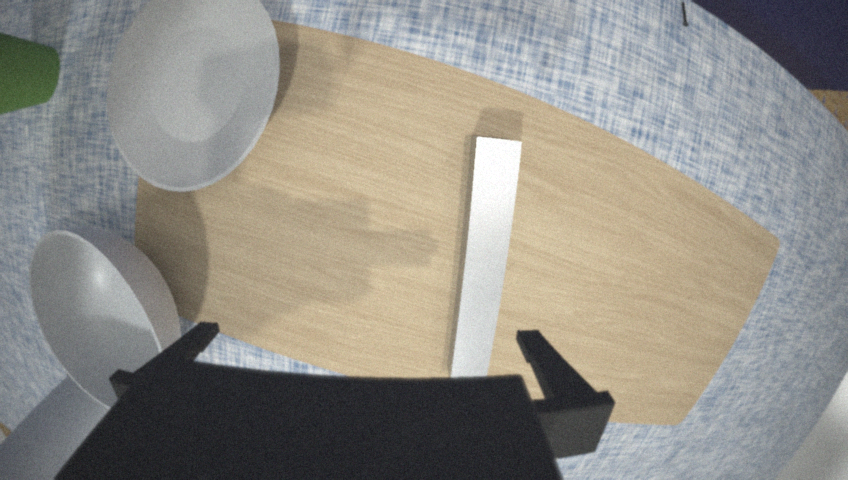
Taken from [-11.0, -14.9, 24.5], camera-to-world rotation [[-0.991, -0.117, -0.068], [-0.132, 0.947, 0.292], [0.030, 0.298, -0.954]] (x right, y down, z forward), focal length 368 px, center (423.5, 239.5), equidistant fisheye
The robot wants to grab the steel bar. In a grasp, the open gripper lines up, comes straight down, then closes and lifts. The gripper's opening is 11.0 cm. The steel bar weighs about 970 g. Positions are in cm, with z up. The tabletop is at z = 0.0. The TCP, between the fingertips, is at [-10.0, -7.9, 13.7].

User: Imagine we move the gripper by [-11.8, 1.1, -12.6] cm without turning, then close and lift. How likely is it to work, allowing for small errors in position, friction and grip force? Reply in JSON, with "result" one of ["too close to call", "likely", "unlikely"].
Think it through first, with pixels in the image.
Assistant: Open fingertips: [474, 267] and [612, 266]
Their height above the table: 1.1 cm
Way in: a finger hits the steel bar at [475, 278].
Answer: {"result": "unlikely"}
